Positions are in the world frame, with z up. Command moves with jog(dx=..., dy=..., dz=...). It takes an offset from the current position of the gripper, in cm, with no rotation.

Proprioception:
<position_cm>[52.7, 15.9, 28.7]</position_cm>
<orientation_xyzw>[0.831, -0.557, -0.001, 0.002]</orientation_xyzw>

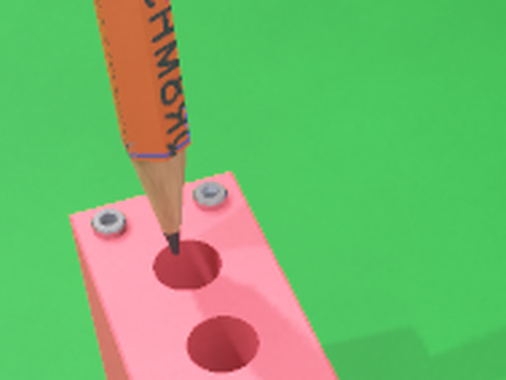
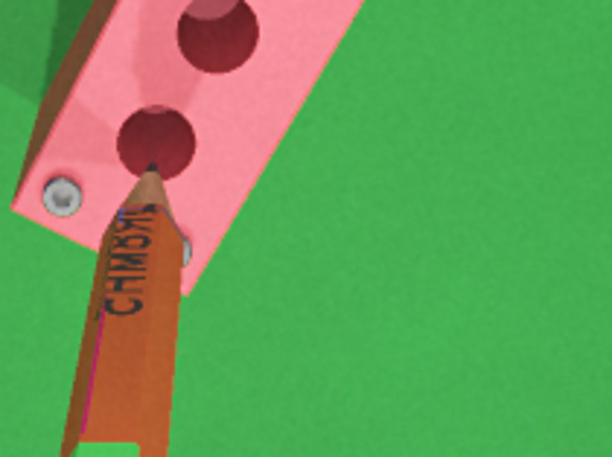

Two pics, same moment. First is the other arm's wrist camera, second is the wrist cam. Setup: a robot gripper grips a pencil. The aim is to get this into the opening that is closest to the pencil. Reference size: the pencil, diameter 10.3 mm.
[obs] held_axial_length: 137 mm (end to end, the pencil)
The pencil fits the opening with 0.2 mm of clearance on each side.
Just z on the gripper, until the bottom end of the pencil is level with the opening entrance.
jog(dx=0.0, dy=0.0, dz=0.0)

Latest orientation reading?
[0.831, -0.557, -0.001, 0.002]
